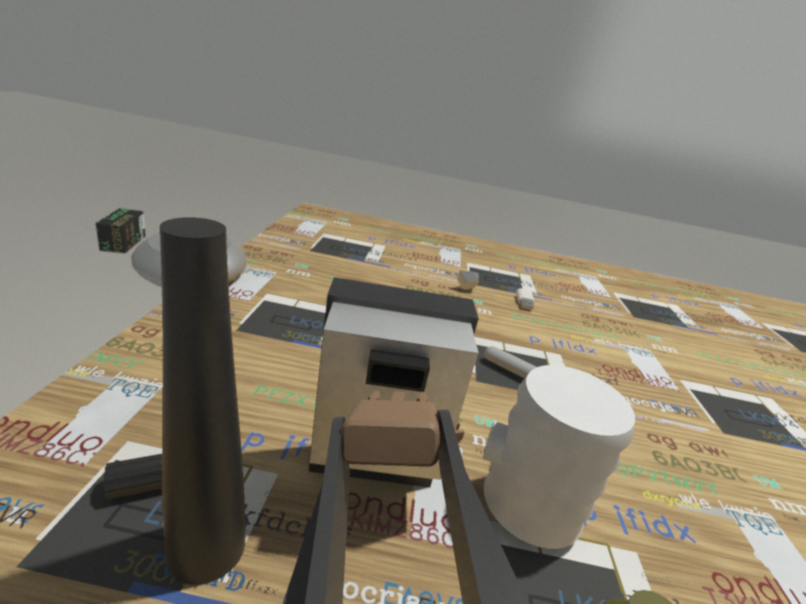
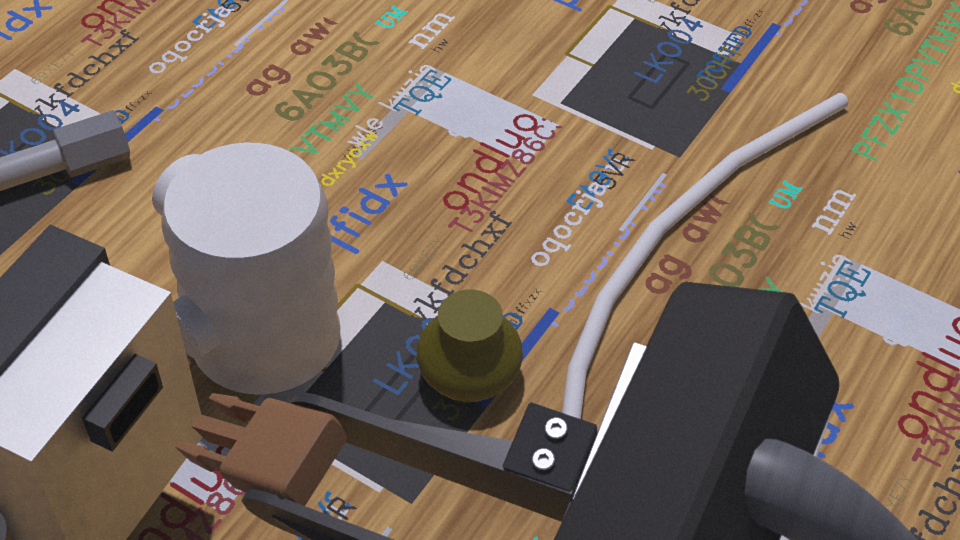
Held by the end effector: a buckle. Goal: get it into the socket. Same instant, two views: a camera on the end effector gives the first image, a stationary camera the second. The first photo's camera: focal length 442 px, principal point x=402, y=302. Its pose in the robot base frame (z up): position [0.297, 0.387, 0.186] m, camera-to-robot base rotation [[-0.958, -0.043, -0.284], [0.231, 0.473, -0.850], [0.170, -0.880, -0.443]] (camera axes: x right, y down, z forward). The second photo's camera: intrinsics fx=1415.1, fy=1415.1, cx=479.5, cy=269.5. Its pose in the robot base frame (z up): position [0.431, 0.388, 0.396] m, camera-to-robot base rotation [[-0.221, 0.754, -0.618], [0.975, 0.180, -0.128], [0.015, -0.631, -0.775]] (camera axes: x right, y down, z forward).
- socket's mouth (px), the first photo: x=397, y=376
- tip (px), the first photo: x=399, y=402
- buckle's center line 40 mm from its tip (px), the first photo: x=390, y=440
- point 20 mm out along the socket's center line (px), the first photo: x=396, y=412
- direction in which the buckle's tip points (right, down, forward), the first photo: [0.04, 0.01, 1.00]
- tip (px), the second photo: x=202, y=427
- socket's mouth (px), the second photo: x=134, y=407
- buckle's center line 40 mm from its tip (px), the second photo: x=308, y=460
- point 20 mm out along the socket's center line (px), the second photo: x=199, y=437
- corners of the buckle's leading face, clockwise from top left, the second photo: x=212, y=392, x=228, y=408, x=191, y=462, x=174, y=447
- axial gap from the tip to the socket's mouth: 22 mm
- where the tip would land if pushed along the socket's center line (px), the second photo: x=131, y=394
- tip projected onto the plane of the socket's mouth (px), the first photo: x=400, y=364

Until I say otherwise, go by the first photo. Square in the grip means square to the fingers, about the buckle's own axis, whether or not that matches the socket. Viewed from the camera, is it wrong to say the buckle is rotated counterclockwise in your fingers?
Yes

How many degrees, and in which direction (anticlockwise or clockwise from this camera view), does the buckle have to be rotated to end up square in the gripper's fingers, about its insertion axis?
5°, anticlockwise

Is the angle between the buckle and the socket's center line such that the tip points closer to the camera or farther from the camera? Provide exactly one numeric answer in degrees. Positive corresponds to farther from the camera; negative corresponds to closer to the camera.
27

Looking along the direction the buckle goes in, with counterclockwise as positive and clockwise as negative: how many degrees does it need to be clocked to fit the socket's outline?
-9°

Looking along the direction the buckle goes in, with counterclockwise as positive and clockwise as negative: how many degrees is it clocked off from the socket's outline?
9°

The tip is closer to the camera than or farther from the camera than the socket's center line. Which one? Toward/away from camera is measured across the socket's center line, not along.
closer

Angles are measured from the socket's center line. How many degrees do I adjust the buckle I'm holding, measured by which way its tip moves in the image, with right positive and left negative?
-3°

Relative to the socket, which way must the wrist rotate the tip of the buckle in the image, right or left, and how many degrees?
Left, 3 degrees
